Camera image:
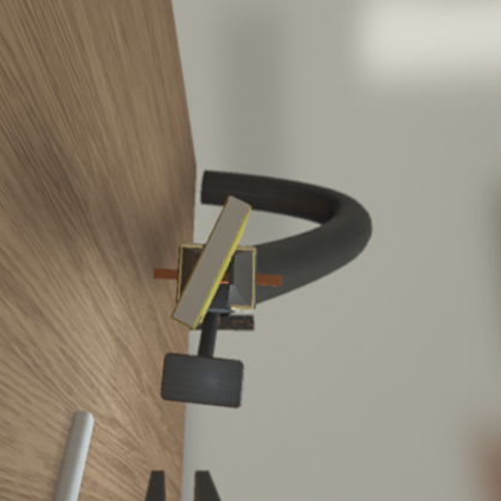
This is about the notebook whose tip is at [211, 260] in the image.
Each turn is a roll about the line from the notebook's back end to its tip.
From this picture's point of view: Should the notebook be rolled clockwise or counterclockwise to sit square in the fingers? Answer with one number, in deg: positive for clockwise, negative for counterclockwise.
-23
